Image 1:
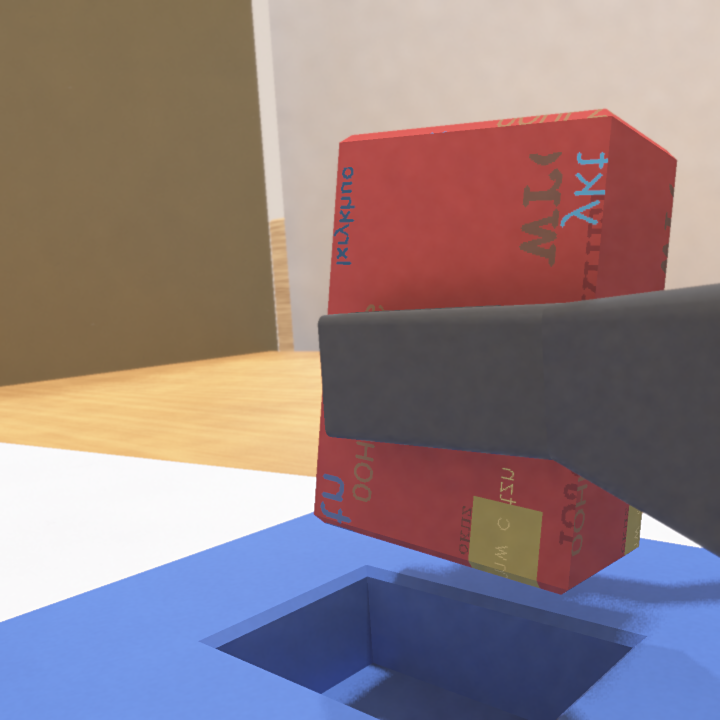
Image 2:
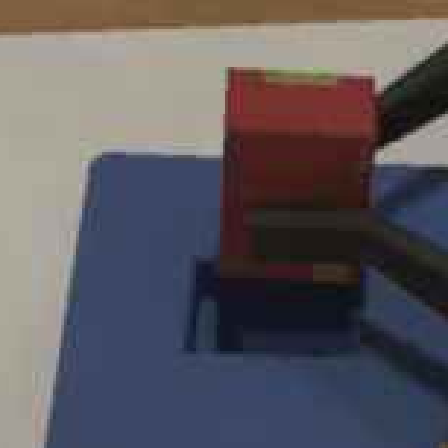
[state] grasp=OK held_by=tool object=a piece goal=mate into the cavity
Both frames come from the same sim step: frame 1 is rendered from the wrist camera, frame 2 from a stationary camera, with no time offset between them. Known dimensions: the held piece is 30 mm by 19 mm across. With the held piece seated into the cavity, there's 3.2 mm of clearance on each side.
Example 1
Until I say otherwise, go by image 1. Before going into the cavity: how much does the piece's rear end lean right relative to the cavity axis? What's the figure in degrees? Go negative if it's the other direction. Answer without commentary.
8
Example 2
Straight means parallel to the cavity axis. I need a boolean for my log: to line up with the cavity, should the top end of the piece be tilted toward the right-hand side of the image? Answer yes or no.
no
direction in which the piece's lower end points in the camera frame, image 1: [-0.07, 1.00, 0.07]
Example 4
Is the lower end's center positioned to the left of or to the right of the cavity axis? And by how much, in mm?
6.8 mm right
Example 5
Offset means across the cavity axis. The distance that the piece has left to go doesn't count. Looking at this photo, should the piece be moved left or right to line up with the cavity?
It should be moved left.
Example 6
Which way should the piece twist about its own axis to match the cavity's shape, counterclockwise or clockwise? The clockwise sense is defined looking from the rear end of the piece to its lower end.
clockwise
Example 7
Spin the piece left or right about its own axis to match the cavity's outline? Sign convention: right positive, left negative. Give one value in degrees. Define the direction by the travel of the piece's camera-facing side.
-4
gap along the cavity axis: 8.9 mm
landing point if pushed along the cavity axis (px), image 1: (476, 616)
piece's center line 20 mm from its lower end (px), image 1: (487, 357)
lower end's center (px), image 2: (288, 251)
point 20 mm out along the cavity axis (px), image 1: (402, 451)
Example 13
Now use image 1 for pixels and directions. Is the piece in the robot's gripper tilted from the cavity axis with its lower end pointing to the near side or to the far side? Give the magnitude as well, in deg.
2° to the near side
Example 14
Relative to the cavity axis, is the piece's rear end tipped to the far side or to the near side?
far side
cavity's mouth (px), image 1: (414, 638)
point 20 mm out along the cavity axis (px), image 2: (272, 245)
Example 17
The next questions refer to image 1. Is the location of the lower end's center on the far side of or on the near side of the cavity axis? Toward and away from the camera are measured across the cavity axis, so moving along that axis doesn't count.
far side
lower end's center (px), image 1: (472, 538)
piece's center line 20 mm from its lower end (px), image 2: (294, 182)
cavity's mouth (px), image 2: (276, 306)
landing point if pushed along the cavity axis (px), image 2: (290, 277)
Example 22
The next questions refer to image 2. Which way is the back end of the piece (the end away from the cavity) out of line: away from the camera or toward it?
Away from the camera
